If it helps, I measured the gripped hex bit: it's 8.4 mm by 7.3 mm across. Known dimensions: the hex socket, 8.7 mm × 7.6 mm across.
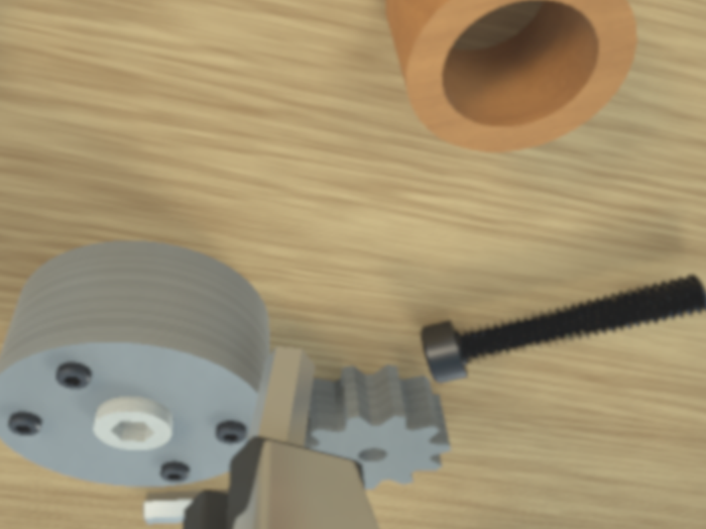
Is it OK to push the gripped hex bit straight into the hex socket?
No. Tilt the gripped hex bit's rear end 11 deg right and 9 deg away from the camera, pivoting on its tip. Turn it 11 deg clockwise, as seen from its rear end. Shift the gripped hex bit 27 mm left and 28 mm away from the camera. Then guide it straight in.
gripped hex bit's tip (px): (290, 361)
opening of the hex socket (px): (132, 431)
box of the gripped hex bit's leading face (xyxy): [270, 346, 310, 375]
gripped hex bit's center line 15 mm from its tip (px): (276, 438)
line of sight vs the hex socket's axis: 63 deg
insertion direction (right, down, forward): [0.00, -0.64, 0.77]
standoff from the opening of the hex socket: 1 mm
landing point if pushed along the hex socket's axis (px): (290, 355)
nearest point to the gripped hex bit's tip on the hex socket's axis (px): (131, 436)
